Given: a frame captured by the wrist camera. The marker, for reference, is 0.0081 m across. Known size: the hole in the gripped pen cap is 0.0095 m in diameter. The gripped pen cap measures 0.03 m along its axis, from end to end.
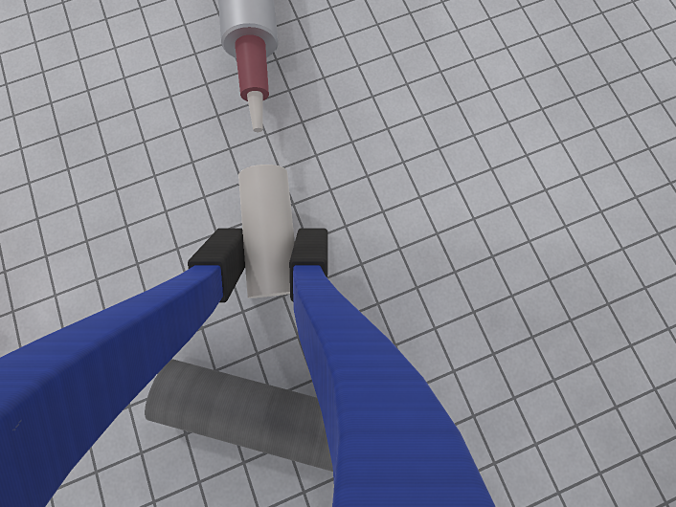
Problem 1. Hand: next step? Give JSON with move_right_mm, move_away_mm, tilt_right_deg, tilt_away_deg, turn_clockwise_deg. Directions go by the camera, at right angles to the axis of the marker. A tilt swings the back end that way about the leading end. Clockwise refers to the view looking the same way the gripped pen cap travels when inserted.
{"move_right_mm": -0.3, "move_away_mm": -0.1, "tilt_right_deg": 0, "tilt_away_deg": 0, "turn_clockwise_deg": 0}
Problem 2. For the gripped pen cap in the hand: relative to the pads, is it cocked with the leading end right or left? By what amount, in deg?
Left, 7 deg
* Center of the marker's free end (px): (258,130)
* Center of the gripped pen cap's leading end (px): (263,173)
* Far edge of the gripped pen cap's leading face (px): (263,181)
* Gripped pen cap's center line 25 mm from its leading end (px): (272,273)
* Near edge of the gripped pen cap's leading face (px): (262,164)
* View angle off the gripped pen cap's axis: 70 deg
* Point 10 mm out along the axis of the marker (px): (261,167)
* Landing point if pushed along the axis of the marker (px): (259,130)
